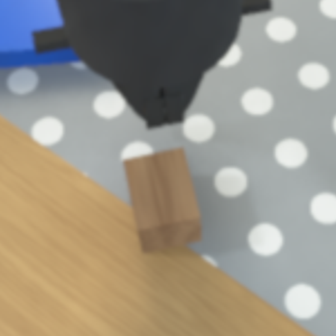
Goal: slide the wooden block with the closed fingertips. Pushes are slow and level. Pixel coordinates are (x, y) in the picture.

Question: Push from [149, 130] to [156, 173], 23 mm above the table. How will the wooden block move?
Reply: It slides along with almost no turn.
